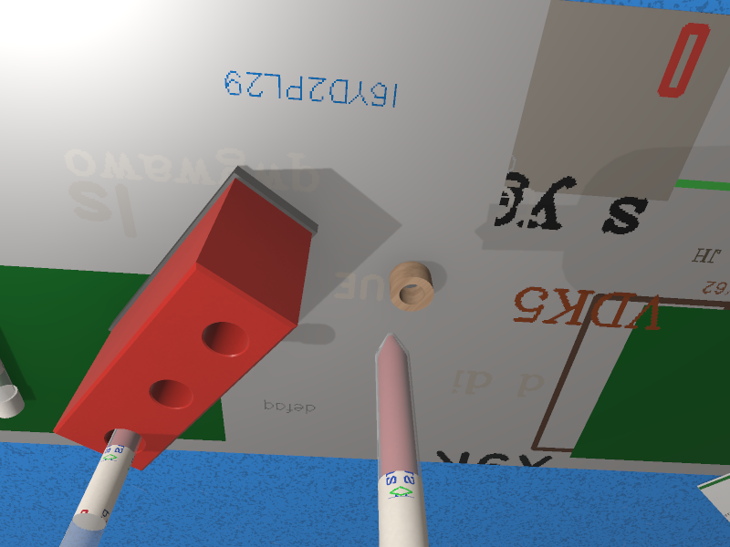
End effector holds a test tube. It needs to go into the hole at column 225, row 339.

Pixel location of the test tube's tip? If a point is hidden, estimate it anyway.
[391, 335]
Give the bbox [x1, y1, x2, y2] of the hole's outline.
[203, 322, 248, 355]
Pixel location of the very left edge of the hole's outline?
[203, 337]
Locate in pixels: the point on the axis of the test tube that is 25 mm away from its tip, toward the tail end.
[395, 412]
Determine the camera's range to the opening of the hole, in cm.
14.3 cm
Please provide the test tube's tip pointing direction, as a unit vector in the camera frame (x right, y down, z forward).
[0.00, -0.58, 0.82]
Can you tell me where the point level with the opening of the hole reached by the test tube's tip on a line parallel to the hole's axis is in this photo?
[391, 335]
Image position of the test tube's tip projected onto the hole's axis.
[225, 340]
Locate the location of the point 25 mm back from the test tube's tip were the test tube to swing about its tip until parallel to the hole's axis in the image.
[395, 412]
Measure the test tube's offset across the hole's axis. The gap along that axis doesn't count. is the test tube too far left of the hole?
no
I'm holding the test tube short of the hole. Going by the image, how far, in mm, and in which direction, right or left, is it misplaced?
42.3 mm, right
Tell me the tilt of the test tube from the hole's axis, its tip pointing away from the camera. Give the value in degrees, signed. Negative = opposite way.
0.0
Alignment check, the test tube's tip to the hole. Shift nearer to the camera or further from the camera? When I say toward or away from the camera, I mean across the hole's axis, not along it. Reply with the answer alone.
Further
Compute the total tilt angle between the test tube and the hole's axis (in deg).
0.0°
